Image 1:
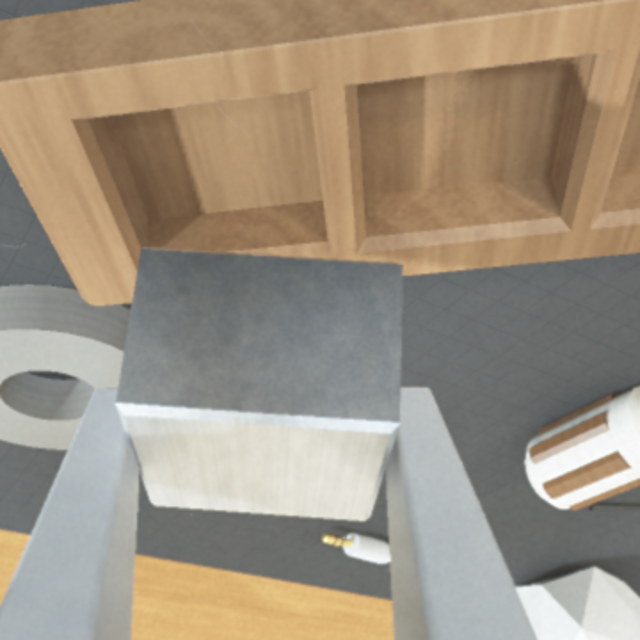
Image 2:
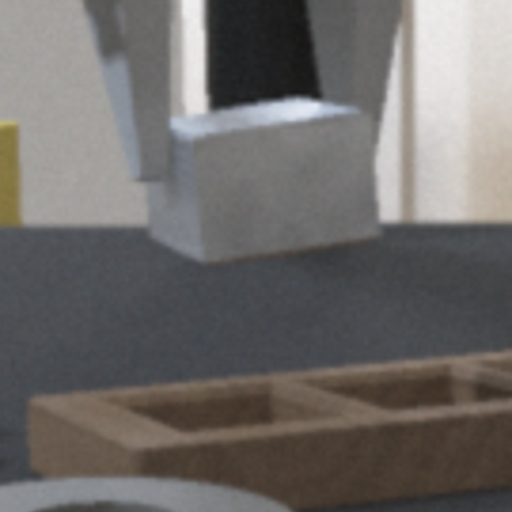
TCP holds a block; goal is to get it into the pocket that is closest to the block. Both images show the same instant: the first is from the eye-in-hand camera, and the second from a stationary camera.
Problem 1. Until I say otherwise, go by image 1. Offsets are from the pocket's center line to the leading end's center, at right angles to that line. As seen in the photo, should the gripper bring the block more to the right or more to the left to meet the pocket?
It should bring it more to the left.

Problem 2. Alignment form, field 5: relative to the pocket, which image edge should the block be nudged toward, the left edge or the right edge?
Left edge

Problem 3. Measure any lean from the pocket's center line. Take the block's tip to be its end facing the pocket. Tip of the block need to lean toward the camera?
No

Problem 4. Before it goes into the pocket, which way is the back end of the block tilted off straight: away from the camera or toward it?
The back end is tilted 3° away from the camera.

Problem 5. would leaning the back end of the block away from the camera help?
no

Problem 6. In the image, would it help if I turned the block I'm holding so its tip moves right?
No

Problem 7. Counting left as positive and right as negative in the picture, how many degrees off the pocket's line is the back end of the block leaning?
5°

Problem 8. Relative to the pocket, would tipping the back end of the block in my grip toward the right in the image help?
Yes

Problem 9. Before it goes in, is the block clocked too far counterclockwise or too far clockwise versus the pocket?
clockwise

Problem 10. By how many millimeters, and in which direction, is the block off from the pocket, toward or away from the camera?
7 mm toward the camera

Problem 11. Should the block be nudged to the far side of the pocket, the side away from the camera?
Yes
